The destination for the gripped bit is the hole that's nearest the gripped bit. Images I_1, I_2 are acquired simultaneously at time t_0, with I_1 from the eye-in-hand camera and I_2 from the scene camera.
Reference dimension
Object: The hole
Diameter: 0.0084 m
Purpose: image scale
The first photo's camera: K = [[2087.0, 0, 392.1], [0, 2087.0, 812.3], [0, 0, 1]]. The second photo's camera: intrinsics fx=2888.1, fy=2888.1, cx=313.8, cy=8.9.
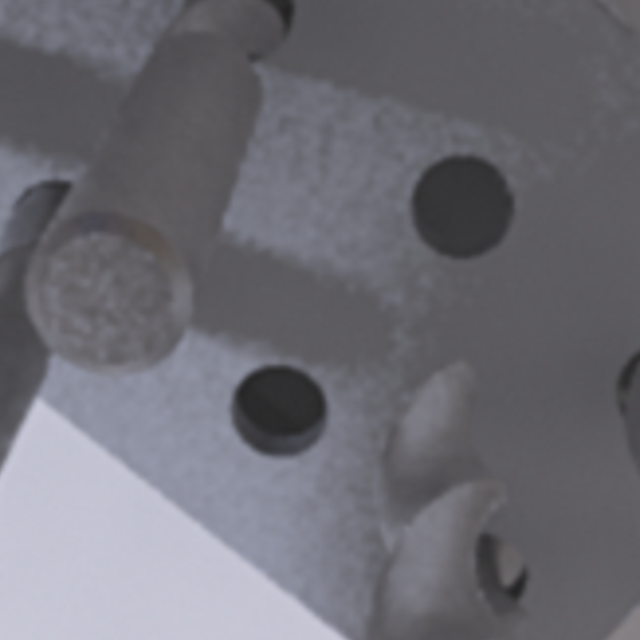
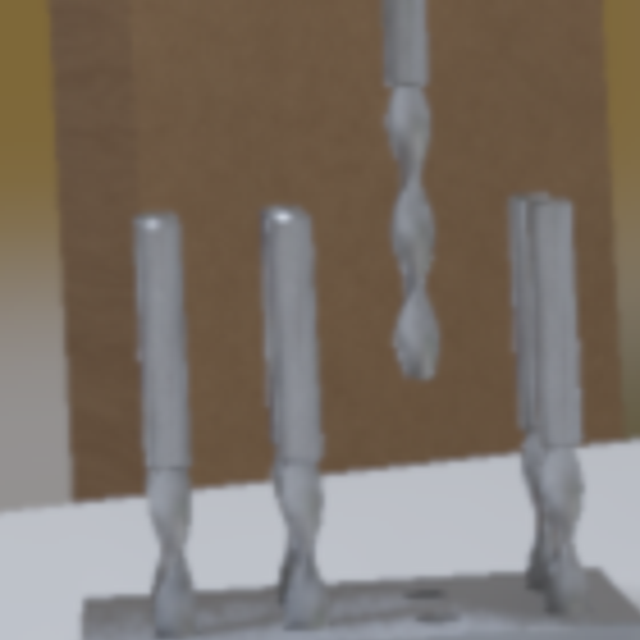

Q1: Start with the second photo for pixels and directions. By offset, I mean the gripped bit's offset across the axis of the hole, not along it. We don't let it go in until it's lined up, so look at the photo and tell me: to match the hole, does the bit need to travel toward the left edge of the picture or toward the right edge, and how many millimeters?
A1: Toward the left edge, 1 mm

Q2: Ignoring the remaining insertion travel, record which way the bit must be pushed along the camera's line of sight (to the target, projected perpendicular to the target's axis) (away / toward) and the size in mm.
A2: Away, 3 mm
